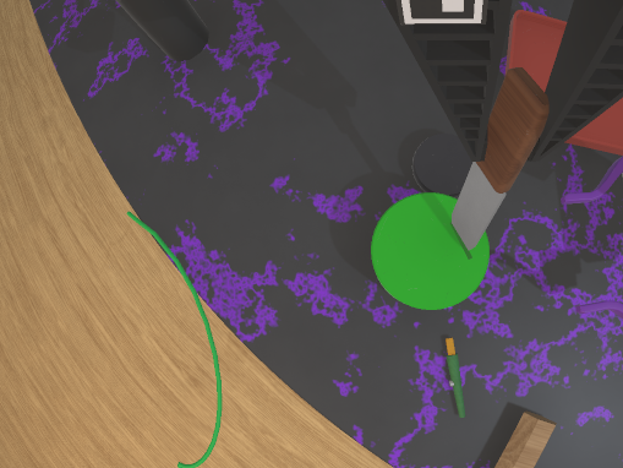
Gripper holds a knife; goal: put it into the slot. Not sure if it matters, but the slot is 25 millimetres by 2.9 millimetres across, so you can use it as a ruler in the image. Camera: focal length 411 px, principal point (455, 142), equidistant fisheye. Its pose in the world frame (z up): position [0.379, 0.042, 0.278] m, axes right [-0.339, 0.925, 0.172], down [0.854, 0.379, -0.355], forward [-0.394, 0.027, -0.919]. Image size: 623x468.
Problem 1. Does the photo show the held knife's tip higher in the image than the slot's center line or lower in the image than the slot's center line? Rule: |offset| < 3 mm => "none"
none

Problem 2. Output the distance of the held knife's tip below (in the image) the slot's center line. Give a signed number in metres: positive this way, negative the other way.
-0.0022

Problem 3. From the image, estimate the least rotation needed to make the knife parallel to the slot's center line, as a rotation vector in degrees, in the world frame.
[-4, 17, 0]

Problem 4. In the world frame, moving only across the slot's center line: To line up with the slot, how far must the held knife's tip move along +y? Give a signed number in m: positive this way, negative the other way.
0.0016

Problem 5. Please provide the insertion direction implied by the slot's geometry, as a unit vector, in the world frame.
[0.00, 0.00, -1.00]

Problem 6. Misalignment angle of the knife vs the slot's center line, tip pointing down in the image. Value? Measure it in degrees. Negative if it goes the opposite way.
17

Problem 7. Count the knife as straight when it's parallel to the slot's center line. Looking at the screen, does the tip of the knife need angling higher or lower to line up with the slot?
Higher

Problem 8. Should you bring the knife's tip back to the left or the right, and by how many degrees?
The right, 2°

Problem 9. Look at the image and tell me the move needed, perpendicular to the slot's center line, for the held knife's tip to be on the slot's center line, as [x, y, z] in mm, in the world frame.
[1.7, 1.6, 0.0]

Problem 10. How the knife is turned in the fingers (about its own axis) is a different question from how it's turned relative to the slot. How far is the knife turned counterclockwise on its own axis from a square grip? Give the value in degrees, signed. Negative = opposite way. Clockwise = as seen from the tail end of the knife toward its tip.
30
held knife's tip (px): (460, 236)
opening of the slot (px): (461, 240)
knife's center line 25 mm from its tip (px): (470, 216)
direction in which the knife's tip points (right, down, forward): [-0.20, 0.62, 0.76]
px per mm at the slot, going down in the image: 1.6
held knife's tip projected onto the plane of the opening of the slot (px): (459, 236)
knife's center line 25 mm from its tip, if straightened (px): (469, 229)
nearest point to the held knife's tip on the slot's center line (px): (462, 239)
